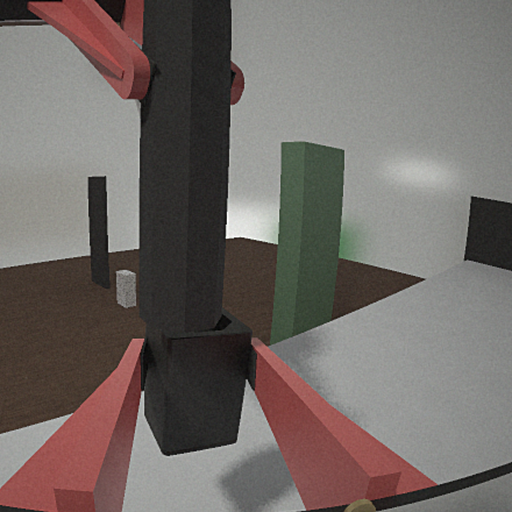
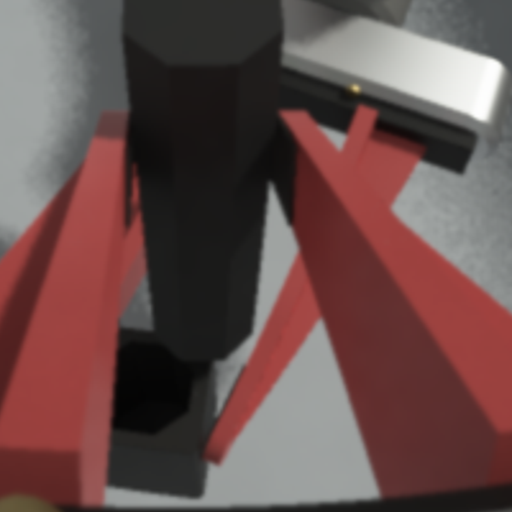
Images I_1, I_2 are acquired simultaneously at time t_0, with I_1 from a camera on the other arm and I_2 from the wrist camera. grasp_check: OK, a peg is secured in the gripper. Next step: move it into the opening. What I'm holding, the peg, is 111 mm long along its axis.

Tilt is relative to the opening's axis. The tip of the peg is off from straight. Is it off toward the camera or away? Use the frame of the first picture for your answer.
away
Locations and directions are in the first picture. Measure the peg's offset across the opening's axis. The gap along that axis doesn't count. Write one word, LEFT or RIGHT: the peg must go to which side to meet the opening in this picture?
RIGHT
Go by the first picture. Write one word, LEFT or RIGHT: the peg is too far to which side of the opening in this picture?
LEFT
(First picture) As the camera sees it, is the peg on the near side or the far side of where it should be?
the near side
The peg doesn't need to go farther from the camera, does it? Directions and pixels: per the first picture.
Yes, it does.
